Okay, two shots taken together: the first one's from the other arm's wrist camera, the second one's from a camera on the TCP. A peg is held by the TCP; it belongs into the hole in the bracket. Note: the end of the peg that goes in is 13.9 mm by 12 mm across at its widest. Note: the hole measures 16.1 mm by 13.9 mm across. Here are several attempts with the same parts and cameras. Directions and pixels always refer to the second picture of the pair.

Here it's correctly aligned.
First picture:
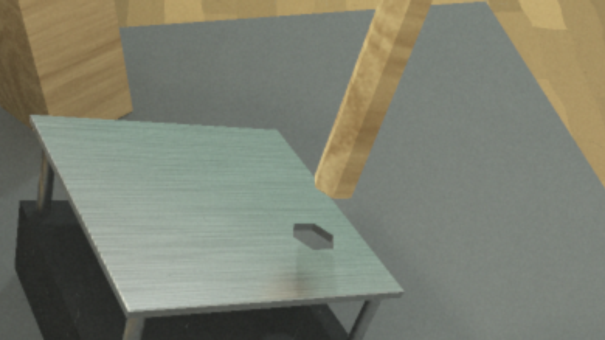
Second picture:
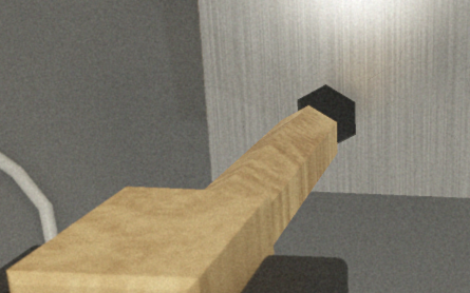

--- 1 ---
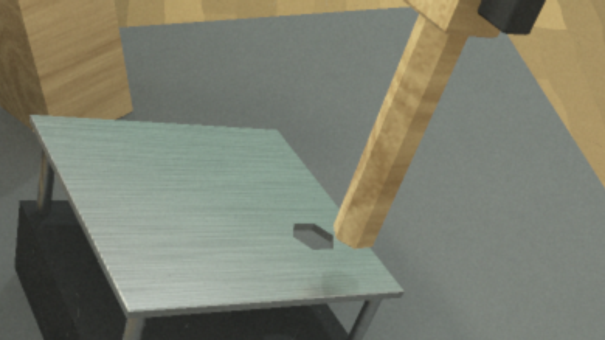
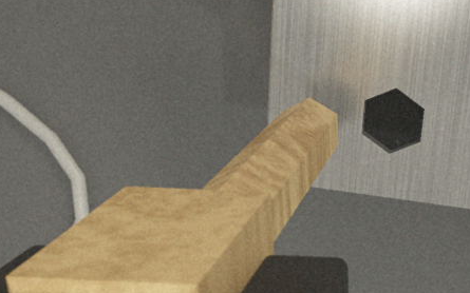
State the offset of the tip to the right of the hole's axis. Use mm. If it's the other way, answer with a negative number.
-16.4
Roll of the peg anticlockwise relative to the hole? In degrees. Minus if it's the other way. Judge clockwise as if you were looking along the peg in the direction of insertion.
6
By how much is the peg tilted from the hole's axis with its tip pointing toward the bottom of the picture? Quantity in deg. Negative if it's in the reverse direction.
0
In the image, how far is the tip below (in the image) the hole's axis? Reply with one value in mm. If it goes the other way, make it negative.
-1.6

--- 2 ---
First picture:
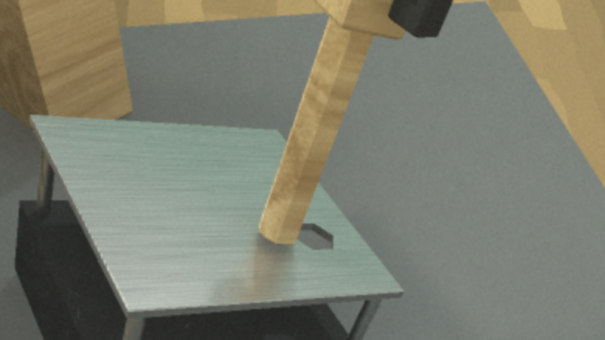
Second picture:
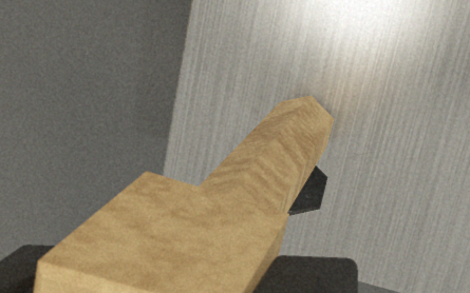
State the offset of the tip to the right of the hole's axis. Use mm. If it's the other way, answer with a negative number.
3.8
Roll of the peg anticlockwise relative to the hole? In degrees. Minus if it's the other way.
-2
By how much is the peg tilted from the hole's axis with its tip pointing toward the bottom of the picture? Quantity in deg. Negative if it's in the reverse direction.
-2
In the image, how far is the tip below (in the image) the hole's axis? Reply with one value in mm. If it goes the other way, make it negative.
-14.5
